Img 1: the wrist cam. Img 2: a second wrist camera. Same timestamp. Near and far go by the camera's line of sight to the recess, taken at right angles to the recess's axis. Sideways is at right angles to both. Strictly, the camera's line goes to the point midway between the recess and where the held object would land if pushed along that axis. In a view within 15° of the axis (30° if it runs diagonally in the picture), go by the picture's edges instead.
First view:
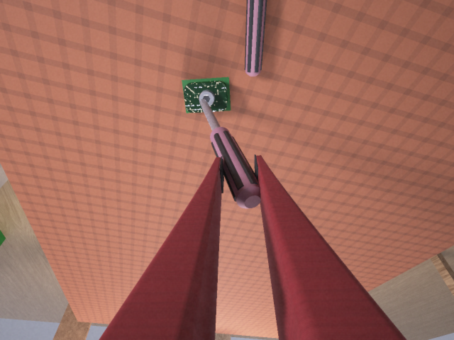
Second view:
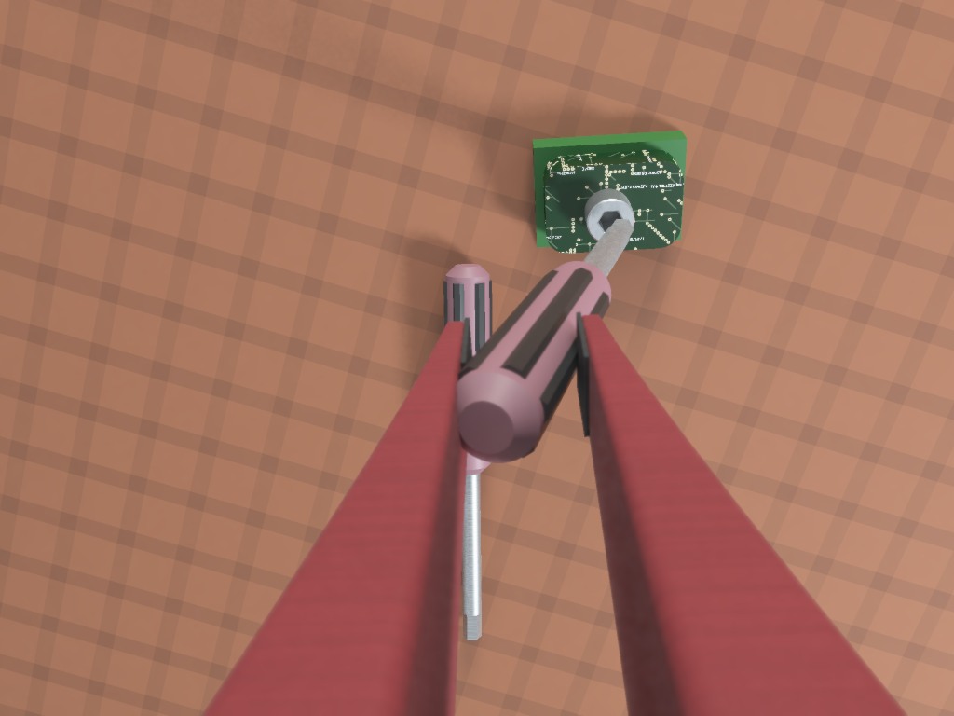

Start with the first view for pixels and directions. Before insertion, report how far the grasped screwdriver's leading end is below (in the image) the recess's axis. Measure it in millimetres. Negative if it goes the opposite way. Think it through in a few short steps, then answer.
Tip at x=203, y=101, recess at x=206, y=99
Gap along the axis ≈ 7.9 mm
Pushed straight in, it lands at x=204, y=100
Its miss has a component of 1.2 px down in the image
Scale that way ≈ 1.1 px/mm
Offset = 1.2 / 1.1 = 1.1 mm
Final answer: 1.1
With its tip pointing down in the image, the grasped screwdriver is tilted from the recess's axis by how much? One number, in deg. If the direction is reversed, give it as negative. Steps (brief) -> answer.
Tip at x=203, y=101
50 mm back along its center line: x=215, y=126
If it were straight, that would be at x=195, y=116
The difference has a component of 10.8 px down in the image
At about 1.35 px/mm, that's 10.8 / 1.35 = 8.0 mm
Its tail end leans asin(8.0 / 50) = 9° that way, so its tip points up in the image
Final answer: -9
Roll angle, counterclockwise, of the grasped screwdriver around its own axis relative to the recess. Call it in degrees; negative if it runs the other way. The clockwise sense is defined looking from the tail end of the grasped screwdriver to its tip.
0
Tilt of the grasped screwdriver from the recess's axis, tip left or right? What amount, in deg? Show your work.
Tip at x=203, y=101
50 mm back along its center line: x=215, y=126
If it were straight, that would be at x=195, y=116
The difference has a component of 18.9 px right
At about 1.38 px/mm, that's 18.9 / 1.38 = 13.7 mm
Its tail end leans asin(13.7 / 50) = 16° that way, so its tip points left
Final answer: left, 16°
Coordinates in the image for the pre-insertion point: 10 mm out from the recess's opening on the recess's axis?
x=205, y=101
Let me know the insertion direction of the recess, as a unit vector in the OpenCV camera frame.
[0.03, -0.45, 0.89]
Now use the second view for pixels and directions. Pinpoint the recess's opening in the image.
x=610, y=222
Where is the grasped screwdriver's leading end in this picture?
x=622, y=228
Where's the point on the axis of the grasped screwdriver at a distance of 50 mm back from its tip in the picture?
x=591, y=274
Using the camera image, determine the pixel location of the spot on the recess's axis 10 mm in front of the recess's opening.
x=615, y=235
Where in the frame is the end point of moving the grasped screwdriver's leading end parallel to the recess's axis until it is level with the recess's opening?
x=618, y=218
